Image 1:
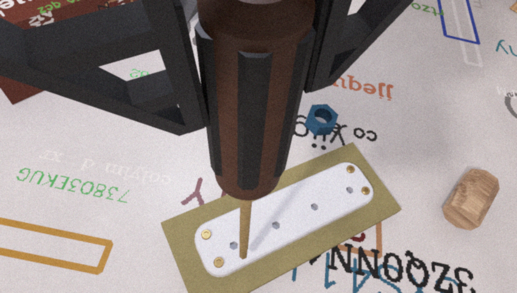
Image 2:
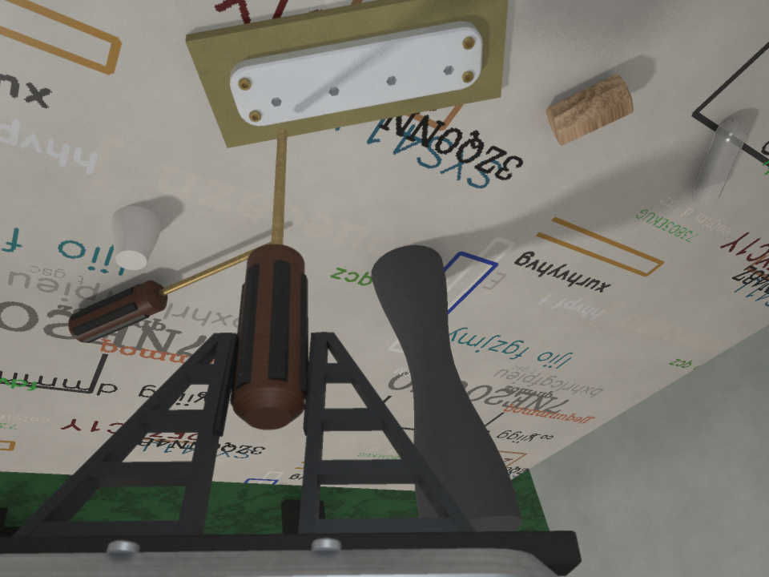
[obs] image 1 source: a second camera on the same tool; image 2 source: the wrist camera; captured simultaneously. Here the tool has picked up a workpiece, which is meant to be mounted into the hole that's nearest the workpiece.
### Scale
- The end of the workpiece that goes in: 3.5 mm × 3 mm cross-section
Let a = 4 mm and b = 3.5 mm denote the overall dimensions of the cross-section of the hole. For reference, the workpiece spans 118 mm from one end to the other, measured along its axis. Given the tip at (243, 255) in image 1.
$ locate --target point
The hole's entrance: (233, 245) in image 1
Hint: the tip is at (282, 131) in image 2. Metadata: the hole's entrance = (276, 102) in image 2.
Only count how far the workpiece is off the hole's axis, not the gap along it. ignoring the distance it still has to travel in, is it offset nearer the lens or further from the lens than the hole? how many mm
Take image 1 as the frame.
nearer the lens, 4.9 mm
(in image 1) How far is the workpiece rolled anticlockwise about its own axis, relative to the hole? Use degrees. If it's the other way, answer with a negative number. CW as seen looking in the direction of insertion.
-6
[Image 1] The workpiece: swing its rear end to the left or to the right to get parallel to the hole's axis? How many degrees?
right, 6 degrees
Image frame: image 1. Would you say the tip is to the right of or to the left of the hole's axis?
right
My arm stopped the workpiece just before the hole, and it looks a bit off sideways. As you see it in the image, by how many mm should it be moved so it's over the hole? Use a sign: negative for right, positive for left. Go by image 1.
+5.1 mm
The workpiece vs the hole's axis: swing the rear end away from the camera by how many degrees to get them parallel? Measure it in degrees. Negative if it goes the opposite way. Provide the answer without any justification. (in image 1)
0
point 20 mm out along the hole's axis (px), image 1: (238, 230)
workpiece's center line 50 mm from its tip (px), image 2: (278, 220)
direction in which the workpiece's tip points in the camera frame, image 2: [-0.10, -0.73, 0.68]
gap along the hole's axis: 8.2 mm
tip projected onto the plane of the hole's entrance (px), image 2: (281, 118)
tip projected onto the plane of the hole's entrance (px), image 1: (241, 260)
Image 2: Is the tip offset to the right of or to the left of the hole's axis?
right
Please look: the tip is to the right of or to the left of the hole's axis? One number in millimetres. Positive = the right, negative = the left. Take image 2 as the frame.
1.3
